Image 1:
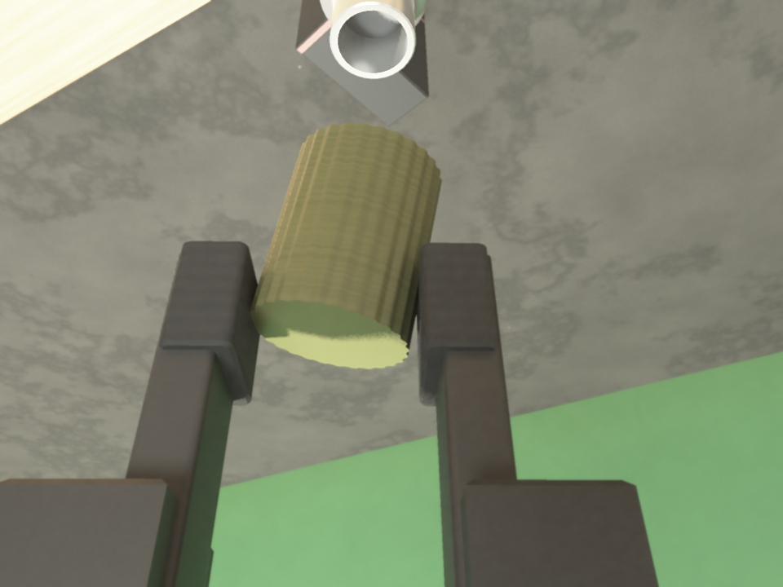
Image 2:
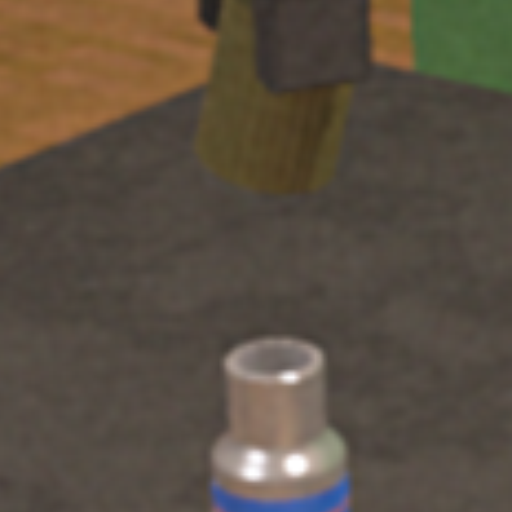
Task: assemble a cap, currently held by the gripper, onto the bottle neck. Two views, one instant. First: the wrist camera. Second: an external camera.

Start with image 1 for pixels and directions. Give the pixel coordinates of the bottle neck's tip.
(372, 43)
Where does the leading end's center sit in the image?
(370, 171)
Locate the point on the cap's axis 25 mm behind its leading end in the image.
(336, 307)
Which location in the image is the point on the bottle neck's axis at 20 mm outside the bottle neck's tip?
(371, 108)
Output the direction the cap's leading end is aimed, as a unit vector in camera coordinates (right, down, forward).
[0.19, -0.88, 0.43]
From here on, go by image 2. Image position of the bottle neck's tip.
(274, 359)
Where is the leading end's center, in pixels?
(264, 159)
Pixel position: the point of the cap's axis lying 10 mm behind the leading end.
(275, 106)
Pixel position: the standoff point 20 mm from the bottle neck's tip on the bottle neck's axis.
(269, 250)
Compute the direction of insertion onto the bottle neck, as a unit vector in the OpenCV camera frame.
[0.06, 0.88, 0.47]
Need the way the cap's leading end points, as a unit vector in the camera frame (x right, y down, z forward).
[-0.17, 0.80, 0.58]
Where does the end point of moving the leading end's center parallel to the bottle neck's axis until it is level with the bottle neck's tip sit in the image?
(273, 358)
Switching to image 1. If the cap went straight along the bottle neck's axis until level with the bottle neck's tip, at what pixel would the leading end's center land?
(373, 43)
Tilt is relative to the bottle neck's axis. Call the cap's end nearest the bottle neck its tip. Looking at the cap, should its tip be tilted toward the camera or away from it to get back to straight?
away
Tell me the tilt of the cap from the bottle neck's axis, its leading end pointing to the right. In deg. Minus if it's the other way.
11
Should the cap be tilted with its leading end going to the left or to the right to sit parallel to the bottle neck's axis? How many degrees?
Left, 11 degrees
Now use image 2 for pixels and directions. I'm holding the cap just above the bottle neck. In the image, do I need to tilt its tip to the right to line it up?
Yes
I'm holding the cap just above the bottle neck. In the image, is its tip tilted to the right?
No
